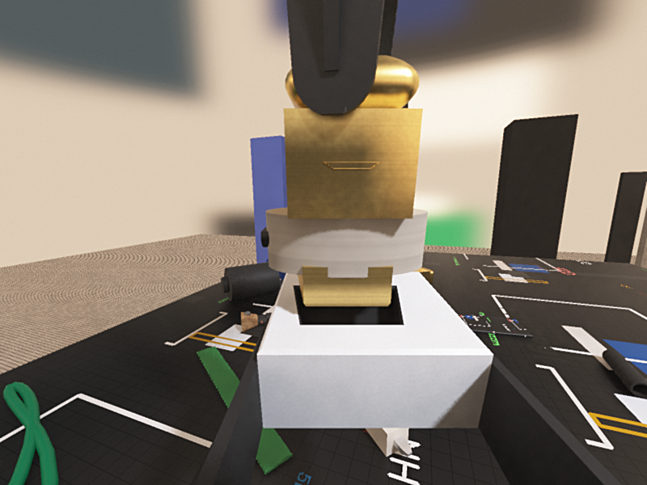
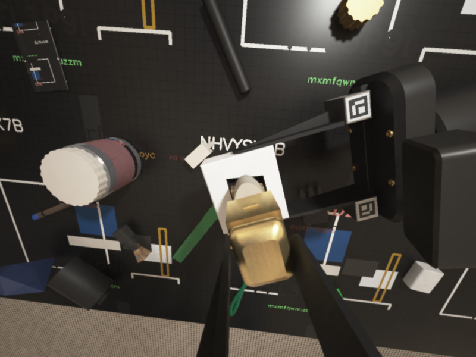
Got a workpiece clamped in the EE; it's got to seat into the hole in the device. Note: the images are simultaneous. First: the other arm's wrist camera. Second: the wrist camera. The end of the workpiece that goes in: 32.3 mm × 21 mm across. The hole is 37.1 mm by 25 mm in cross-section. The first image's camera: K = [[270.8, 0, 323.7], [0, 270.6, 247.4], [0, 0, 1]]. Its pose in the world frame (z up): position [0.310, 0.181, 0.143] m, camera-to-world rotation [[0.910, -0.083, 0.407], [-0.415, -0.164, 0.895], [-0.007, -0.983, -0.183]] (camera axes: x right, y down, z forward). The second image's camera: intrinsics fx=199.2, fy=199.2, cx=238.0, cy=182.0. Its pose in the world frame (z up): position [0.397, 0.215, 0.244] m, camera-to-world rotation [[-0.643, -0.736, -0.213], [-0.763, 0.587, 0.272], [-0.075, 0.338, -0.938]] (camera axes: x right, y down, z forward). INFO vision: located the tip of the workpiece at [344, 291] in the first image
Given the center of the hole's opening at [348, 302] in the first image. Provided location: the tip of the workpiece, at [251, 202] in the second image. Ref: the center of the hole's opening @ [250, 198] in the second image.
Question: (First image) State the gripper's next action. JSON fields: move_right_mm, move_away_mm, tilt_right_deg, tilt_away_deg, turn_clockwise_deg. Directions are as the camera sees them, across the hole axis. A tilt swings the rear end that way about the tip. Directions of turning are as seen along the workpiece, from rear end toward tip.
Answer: {"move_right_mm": 1.3, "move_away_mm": 0.1, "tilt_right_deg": 0, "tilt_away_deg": 0, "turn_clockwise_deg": 0}
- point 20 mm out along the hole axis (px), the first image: [349, 243]
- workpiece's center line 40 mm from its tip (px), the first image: [347, 161]
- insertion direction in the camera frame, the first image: [0.00, 0.96, 0.29]
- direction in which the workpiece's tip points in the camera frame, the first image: [0.00, 0.96, 0.29]
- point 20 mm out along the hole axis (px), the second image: [253, 210]
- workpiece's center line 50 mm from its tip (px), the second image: [260, 243]
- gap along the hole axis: 4 mm
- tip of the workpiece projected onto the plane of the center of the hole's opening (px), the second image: [250, 199]
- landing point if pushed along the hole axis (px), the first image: [344, 302]
